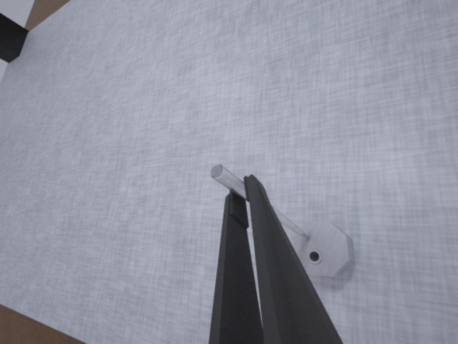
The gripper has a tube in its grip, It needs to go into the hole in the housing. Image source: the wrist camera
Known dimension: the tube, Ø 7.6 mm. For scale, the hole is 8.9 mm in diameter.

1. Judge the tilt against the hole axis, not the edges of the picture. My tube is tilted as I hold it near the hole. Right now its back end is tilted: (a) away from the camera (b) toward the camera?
b

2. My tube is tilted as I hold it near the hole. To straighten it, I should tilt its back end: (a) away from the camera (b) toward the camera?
a

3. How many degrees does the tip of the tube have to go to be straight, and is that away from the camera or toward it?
2°, toward the camera

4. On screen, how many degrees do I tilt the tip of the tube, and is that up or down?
5°, up

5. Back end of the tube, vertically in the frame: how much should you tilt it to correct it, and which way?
5°, down

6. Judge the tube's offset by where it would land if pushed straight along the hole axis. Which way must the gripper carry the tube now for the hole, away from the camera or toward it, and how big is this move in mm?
Toward the camera, 11.8 mm.

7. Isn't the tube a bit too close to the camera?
No

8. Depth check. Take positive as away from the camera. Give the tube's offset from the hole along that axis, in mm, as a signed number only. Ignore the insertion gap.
+11.8

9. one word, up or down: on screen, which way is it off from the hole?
up
